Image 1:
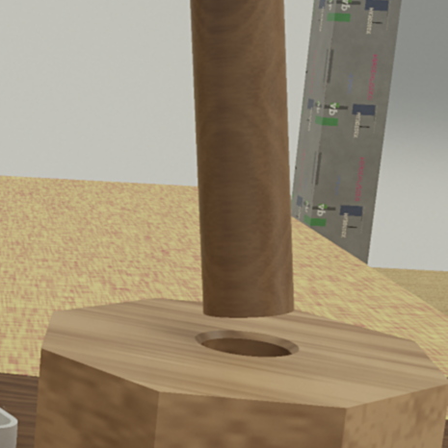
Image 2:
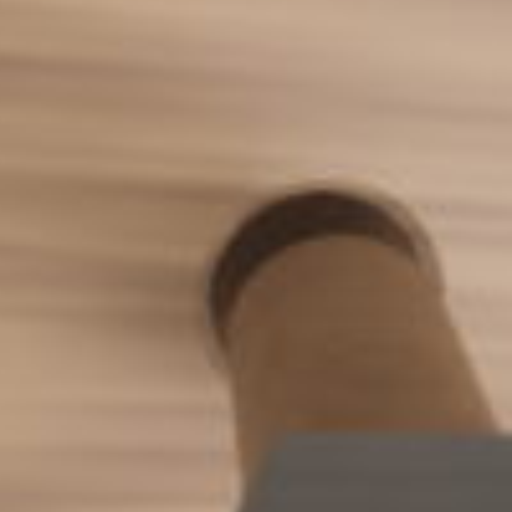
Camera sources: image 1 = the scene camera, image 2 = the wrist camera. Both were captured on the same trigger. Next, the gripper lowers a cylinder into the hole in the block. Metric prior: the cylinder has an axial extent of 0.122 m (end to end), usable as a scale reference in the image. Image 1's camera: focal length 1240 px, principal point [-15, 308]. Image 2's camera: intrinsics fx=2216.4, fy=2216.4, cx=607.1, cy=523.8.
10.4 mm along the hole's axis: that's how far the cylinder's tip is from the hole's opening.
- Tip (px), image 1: [248, 311]
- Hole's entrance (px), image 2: [321, 302]

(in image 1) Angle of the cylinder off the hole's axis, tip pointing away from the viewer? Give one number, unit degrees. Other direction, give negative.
-4

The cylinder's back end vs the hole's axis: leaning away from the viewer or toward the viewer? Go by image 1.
Away

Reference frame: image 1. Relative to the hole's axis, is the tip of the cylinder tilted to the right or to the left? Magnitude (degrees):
Right, 8°

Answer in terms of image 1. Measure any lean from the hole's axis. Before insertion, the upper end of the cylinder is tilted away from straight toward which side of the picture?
Left
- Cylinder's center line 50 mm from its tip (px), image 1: [242, 143]
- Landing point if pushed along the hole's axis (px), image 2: [321, 318]
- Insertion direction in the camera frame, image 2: [-0.33, -0.39, 0.86]
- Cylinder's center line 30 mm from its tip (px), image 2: [362, 427]
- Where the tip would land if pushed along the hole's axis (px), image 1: [244, 344]
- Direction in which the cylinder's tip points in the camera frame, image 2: [-0.19, -0.36, 0.91]
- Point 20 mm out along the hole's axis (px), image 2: [360, 355]
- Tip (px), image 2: [340, 345]

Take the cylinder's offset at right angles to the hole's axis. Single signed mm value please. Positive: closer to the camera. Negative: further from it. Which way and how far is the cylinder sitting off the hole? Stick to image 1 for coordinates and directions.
2.1
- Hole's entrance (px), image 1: [246, 343]

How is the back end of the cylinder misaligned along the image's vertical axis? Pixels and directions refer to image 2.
Tilted up

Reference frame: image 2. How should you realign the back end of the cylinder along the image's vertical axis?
Tilt it down
